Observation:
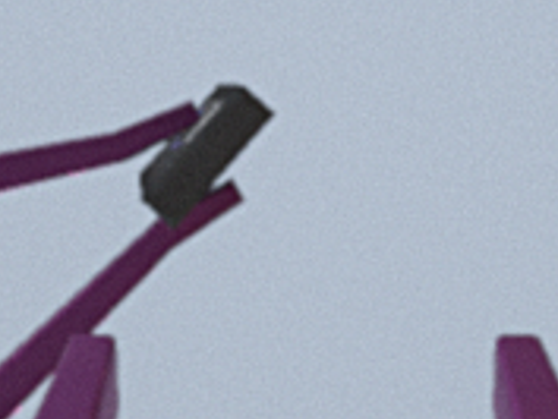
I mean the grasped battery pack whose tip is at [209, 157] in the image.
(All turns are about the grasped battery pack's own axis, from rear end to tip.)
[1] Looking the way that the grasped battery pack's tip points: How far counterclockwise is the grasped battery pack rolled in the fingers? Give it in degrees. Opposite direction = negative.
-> -20.5
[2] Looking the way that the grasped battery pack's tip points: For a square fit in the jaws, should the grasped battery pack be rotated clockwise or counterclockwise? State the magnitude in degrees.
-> counterclockwise, 20.5°
